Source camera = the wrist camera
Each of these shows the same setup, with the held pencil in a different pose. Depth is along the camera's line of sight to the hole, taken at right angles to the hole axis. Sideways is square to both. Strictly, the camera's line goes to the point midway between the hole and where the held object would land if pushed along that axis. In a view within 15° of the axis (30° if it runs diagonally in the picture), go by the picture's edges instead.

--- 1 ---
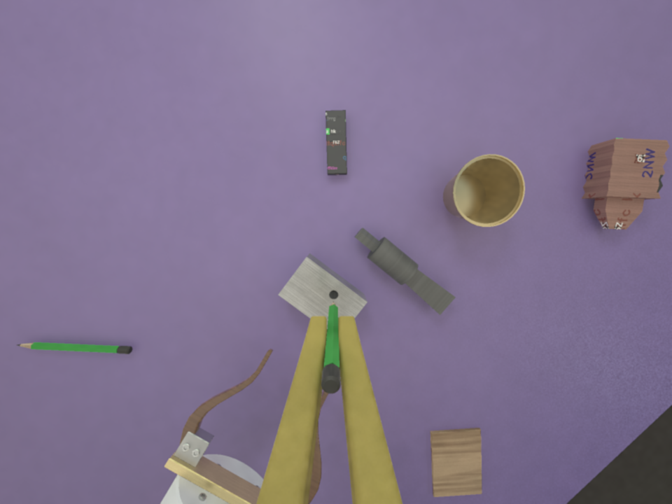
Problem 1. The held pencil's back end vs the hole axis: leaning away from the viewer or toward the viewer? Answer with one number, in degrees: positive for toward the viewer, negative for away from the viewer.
0

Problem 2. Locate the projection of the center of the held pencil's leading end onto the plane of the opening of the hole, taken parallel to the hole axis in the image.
[333, 294]

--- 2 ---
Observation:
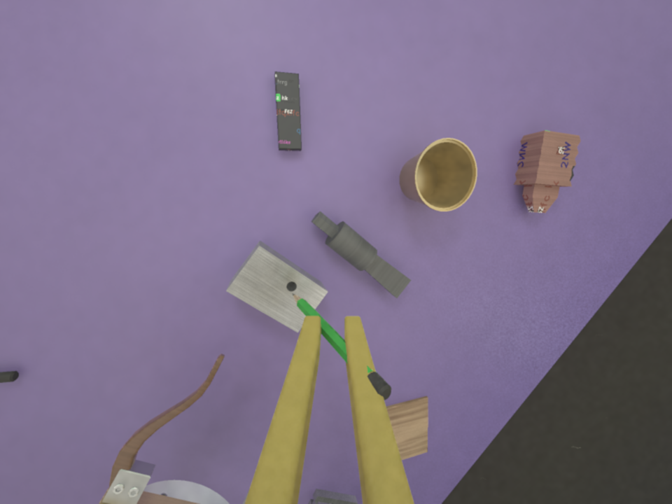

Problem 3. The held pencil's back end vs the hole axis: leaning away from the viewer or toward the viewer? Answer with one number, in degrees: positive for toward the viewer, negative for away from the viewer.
-8

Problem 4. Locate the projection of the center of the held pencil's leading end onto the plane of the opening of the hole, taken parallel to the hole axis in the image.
[291, 290]

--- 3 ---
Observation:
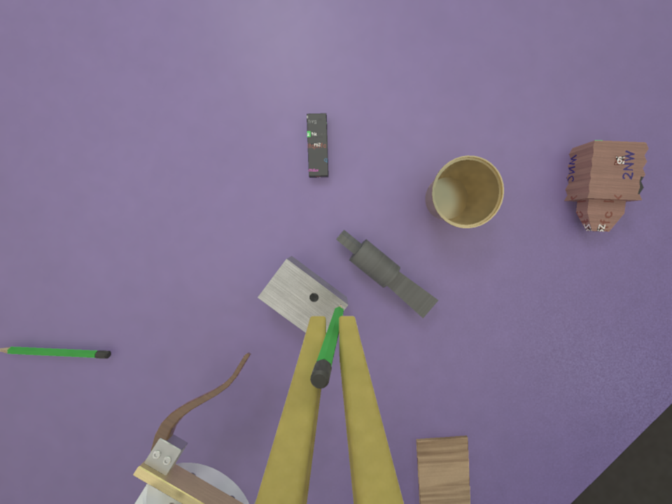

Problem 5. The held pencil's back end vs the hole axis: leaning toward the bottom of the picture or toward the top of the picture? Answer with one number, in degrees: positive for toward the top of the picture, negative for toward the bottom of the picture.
0

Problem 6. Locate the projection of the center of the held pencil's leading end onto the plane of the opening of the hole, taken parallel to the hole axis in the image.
[340, 298]

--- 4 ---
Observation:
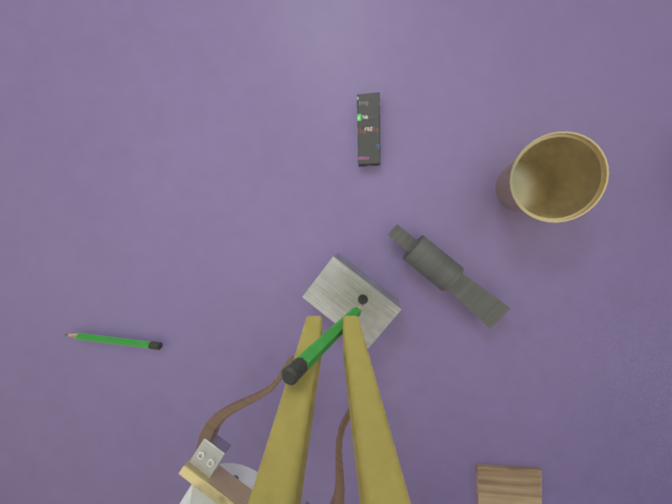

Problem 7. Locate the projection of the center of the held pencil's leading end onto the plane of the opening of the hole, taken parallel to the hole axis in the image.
[362, 305]

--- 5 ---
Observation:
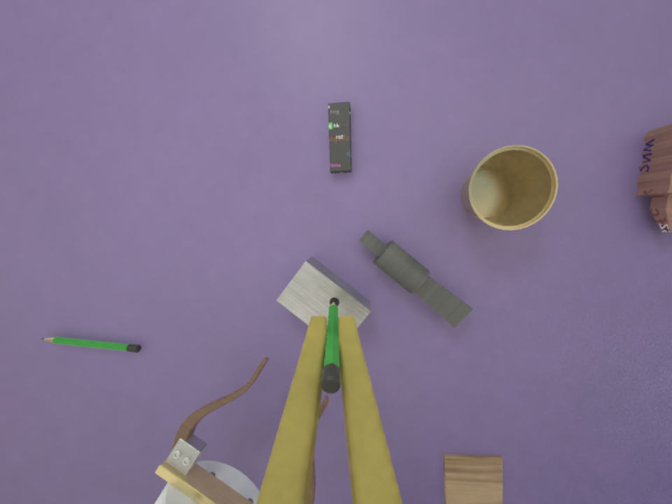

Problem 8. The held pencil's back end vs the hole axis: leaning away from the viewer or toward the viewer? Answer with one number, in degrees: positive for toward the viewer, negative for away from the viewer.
3

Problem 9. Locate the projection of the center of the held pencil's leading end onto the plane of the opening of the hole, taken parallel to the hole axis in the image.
[334, 300]
